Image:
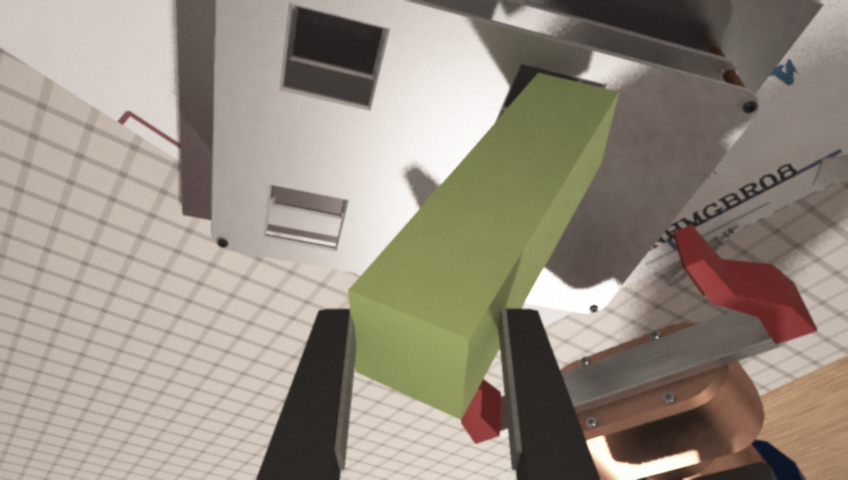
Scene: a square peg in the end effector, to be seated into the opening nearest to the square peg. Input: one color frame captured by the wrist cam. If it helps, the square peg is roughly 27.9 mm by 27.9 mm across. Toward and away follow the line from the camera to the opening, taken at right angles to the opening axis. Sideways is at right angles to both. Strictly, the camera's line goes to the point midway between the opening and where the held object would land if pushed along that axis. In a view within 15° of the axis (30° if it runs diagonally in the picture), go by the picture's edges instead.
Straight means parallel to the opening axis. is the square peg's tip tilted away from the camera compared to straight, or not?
yes
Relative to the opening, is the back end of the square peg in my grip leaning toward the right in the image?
No
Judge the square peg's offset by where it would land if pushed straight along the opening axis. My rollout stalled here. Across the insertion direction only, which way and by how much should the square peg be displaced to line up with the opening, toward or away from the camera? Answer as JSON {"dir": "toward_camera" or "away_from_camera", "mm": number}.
{"dir": "away_from_camera", "mm": 4.2}
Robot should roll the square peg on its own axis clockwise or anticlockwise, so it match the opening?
clockwise
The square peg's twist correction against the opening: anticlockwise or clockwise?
The twist correction is clockwise.
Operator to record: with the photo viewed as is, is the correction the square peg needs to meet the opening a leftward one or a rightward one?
Leftward
